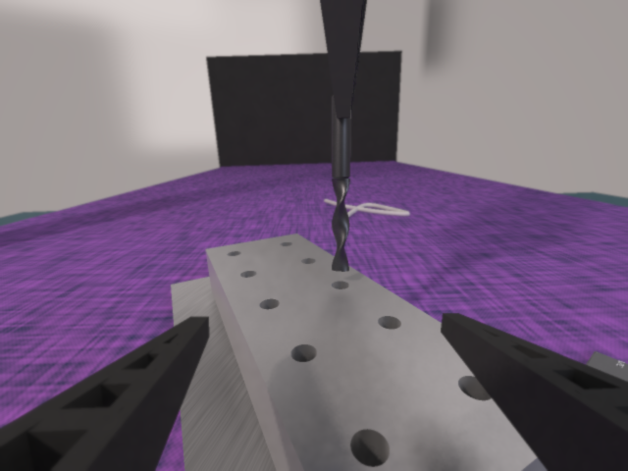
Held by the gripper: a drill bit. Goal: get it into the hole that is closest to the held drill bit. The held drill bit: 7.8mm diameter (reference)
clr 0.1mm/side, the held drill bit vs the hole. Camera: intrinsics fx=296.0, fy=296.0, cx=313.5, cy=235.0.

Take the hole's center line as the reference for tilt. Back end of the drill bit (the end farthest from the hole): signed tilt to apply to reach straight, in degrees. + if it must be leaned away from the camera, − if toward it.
-7°
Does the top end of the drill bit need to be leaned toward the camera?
Yes
